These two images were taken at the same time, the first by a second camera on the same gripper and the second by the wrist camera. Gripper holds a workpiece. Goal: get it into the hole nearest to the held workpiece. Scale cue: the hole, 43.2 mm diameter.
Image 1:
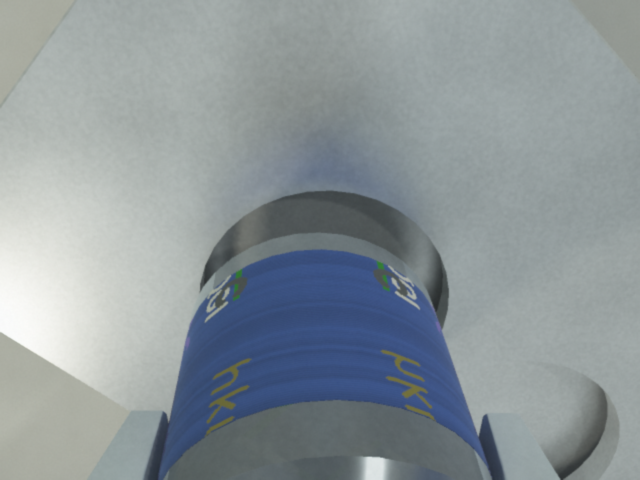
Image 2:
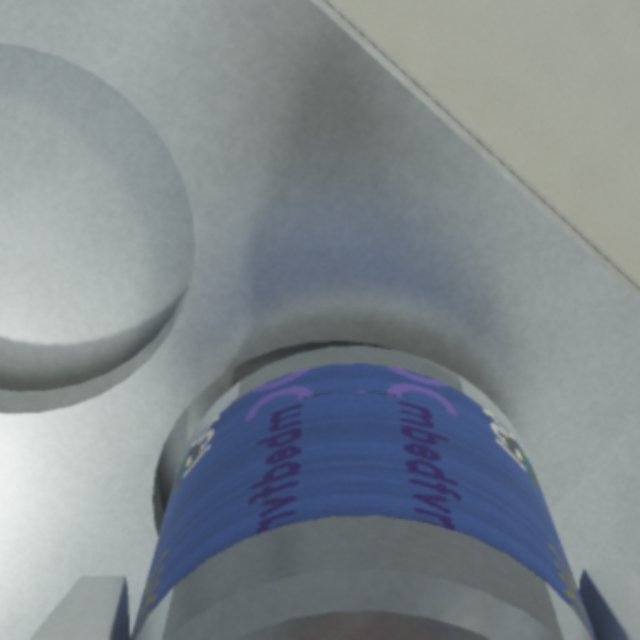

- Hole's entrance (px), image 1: (324, 305)
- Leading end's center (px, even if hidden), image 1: (312, 331)
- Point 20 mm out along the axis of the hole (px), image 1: (327, 381)
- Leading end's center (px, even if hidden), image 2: (353, 507)
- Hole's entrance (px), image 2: (334, 506)
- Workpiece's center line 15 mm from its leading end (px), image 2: (356, 583)
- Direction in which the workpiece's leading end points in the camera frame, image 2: [0.06, -0.27, 0.96]
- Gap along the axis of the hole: 4 mm
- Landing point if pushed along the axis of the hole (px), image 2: (351, 487)
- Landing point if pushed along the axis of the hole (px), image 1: (312, 318)
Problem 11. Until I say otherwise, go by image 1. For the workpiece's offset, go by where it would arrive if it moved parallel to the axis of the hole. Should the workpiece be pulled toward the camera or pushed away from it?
pulled
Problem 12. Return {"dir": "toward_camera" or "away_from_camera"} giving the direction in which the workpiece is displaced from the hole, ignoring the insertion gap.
{"dir": "away_from_camera"}
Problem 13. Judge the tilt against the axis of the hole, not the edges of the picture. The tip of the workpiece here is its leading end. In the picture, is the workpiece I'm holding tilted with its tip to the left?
Yes
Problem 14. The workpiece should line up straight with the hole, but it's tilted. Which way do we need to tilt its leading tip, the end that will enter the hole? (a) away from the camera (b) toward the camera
a
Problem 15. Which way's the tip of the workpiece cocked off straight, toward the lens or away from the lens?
Toward
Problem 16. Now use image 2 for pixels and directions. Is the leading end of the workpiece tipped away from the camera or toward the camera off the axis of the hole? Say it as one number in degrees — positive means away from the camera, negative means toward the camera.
3
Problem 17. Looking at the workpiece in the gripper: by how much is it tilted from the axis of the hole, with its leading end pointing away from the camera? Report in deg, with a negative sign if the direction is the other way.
3
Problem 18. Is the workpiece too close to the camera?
Yes.
